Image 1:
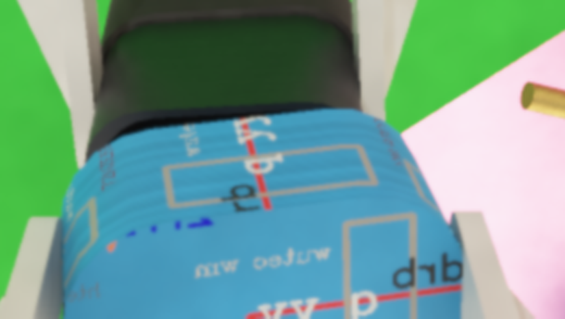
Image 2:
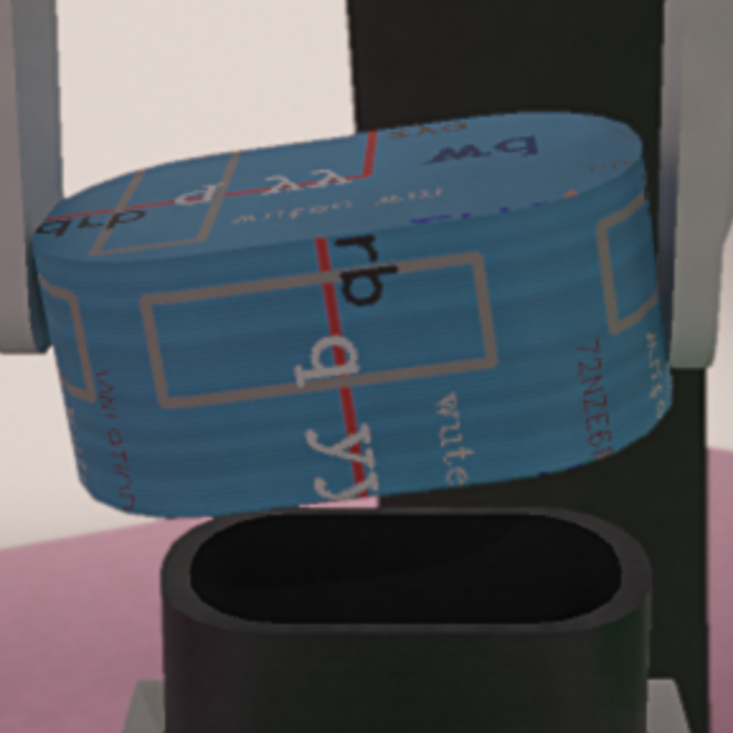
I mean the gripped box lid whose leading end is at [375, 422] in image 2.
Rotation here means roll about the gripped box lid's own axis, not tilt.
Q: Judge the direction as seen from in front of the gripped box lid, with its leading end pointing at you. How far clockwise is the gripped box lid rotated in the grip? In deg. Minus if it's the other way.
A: 1
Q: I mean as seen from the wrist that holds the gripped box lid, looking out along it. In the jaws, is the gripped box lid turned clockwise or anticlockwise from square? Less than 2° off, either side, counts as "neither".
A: neither
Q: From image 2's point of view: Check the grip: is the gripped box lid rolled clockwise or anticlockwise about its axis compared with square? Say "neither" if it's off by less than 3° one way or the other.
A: neither
